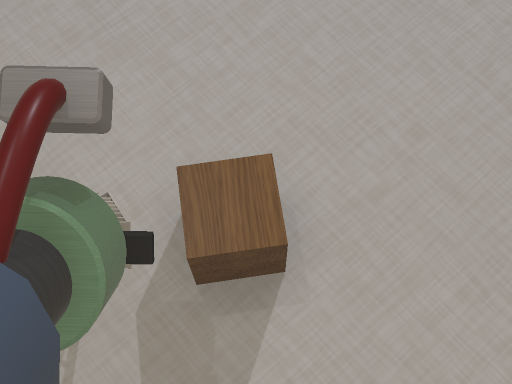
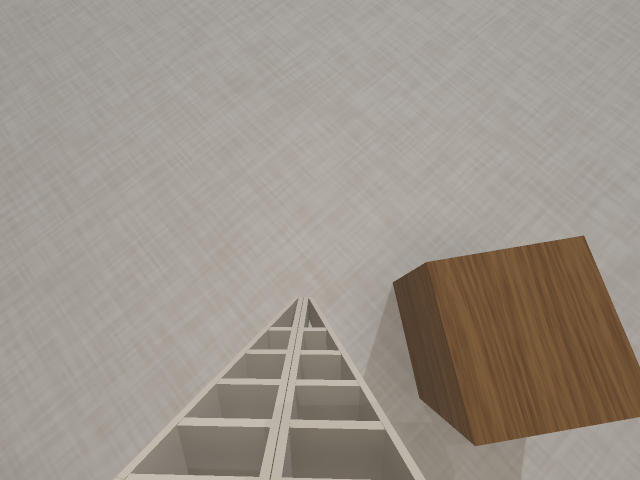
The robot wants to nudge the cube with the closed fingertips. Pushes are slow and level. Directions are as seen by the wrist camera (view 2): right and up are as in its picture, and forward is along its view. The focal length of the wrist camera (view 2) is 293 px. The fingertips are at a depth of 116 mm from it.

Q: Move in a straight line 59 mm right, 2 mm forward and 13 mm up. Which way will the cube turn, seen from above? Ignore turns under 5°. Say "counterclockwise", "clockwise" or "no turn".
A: clockwise

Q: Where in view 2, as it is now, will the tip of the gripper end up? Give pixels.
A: (451, 273)

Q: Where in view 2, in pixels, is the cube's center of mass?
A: (488, 329)

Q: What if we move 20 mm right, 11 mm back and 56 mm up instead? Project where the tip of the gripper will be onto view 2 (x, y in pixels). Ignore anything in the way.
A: (357, 158)

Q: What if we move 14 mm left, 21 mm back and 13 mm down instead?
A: (257, 365)

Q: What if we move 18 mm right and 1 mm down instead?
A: (350, 310)

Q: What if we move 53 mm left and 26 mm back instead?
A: (127, 328)
